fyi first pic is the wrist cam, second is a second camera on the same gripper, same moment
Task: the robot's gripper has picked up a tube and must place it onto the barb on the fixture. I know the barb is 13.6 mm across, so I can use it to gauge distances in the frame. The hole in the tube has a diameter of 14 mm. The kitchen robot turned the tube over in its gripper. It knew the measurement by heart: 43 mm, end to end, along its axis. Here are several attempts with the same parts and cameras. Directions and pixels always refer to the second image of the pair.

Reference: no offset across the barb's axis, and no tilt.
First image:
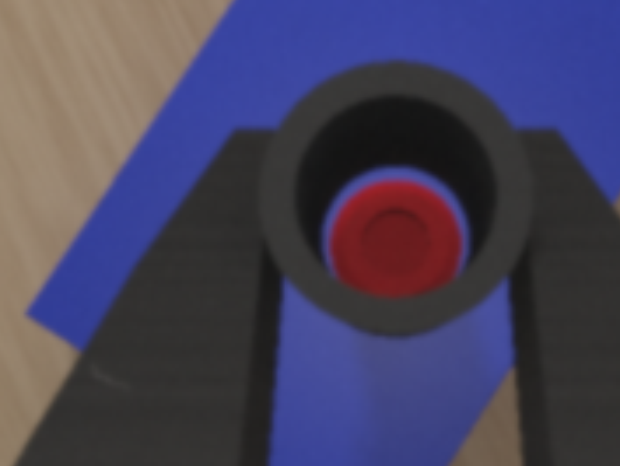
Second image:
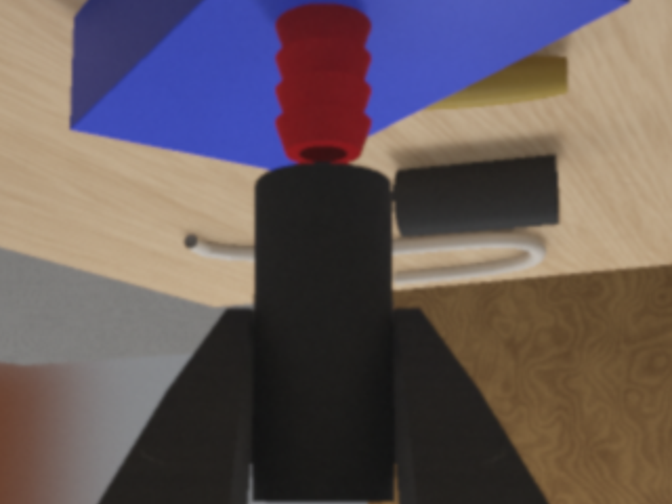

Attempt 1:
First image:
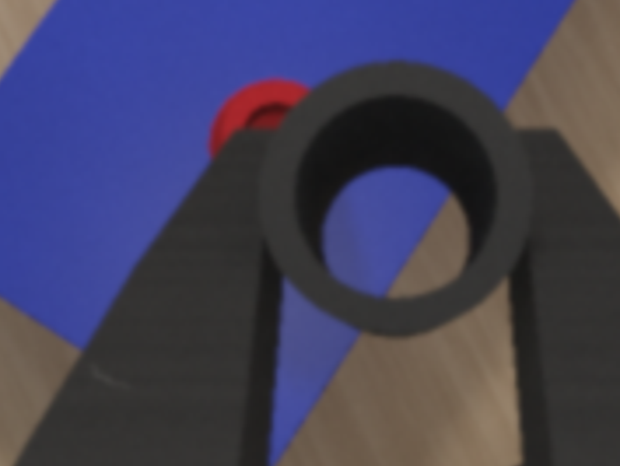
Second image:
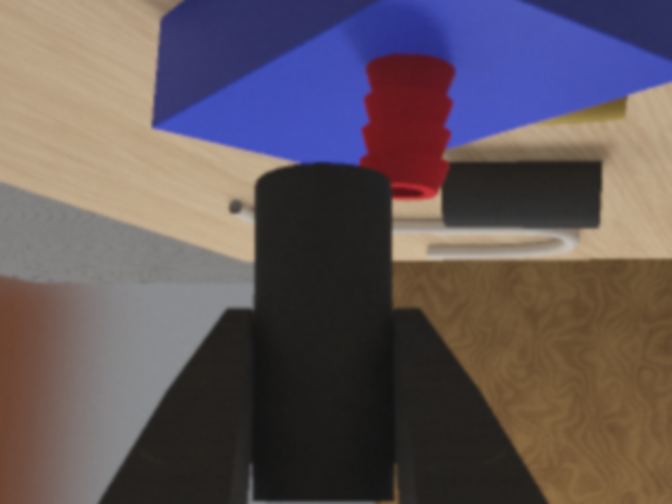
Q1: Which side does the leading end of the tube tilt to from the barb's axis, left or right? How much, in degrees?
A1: left, 4 deg
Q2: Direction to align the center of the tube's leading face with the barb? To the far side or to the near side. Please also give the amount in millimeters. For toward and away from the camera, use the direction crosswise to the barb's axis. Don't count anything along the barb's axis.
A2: far side, 11 mm
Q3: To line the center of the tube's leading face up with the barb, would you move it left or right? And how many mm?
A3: right, 11 mm
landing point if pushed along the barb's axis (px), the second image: [324, 169]
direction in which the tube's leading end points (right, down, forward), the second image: [0.00, -0.99, 0.13]

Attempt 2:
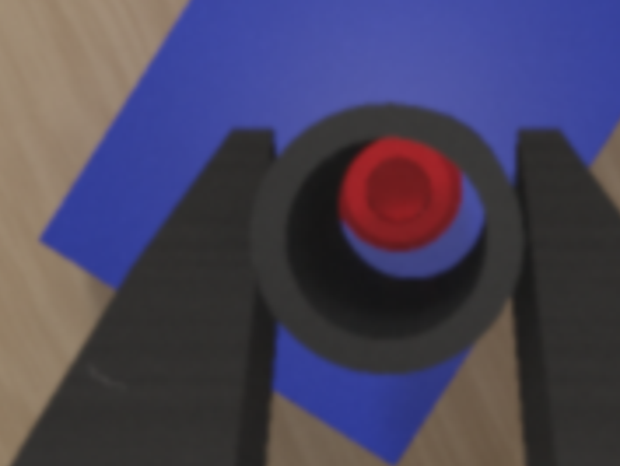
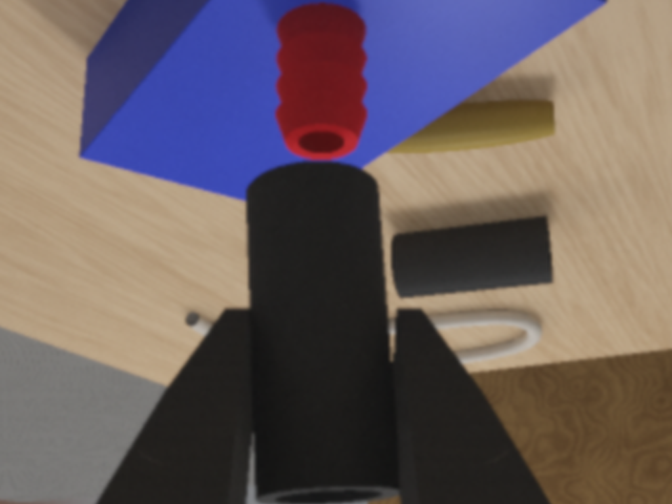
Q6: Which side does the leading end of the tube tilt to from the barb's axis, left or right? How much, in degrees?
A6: left, 3 deg
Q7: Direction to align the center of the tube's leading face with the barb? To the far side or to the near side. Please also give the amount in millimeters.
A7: far side, 1 mm
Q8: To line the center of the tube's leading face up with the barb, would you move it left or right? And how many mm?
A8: right, 1 mm
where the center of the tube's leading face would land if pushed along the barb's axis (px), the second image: [312, 138]
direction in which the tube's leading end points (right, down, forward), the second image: [-0.05, -0.96, 0.27]

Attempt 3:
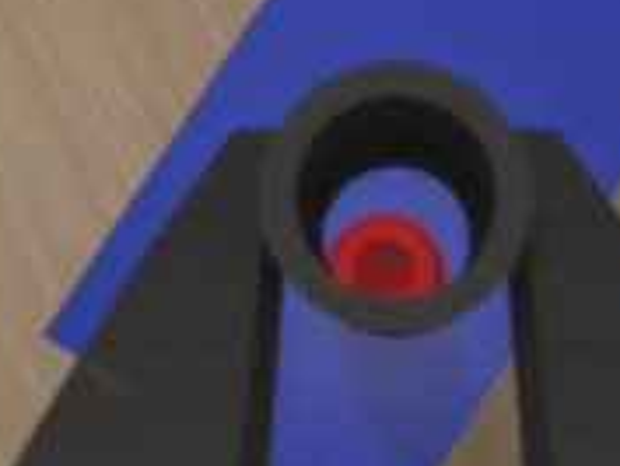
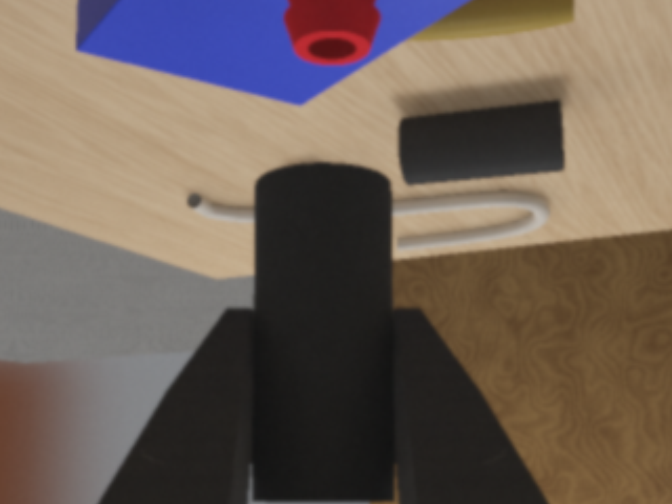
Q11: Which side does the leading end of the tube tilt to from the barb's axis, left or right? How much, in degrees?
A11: 0 deg
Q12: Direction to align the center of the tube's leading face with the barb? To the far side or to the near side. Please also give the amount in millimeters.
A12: near side, 2 mm
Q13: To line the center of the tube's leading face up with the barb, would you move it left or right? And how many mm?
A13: right, 1 mm
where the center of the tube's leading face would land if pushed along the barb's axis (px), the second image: [323, 55]
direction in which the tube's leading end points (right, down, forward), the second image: [0.00, -0.99, 0.13]

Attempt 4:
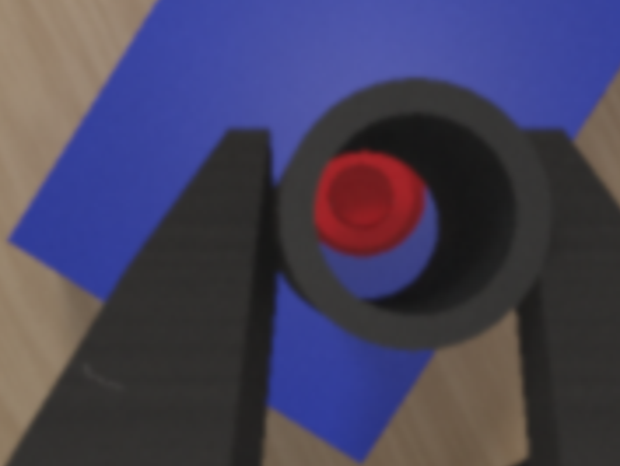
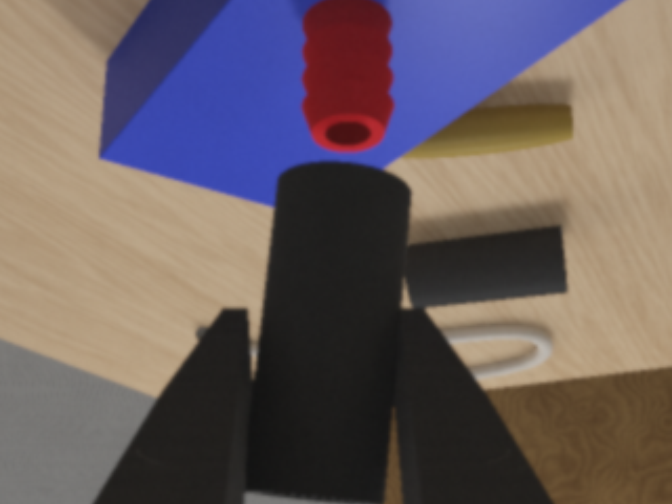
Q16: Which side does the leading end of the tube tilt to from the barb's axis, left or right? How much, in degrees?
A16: right, 6 deg
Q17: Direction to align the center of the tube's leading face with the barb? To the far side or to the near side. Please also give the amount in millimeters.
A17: far side, 2 mm
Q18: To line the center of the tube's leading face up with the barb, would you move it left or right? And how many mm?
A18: right, 1 mm
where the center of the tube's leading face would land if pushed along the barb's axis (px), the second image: [344, 126]
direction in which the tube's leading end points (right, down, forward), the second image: [0.10, -0.98, 0.19]
